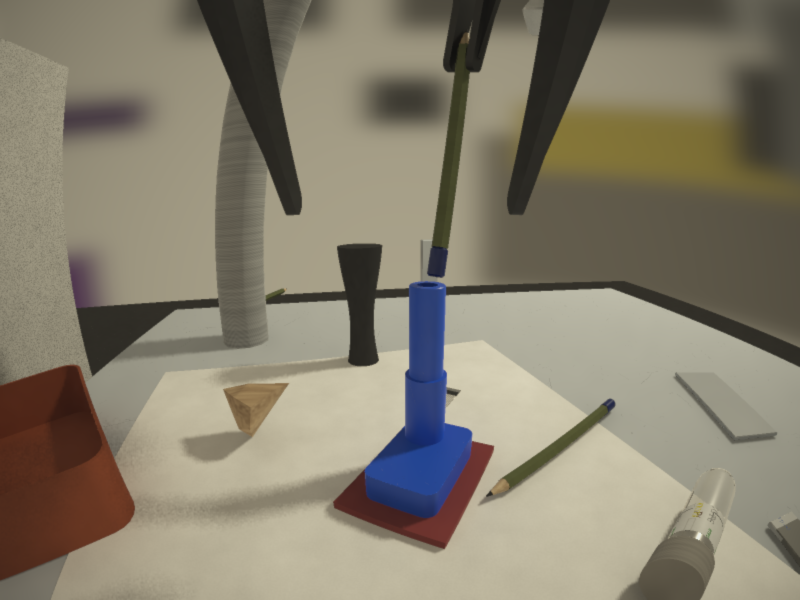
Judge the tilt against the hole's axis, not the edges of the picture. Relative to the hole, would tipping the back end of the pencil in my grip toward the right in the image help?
No
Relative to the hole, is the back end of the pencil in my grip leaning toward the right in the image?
Yes
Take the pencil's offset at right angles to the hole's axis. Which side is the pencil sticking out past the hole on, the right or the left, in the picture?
right
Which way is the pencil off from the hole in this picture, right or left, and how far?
Right, 4 mm
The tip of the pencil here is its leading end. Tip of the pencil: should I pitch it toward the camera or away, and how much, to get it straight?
Away, 12.3°
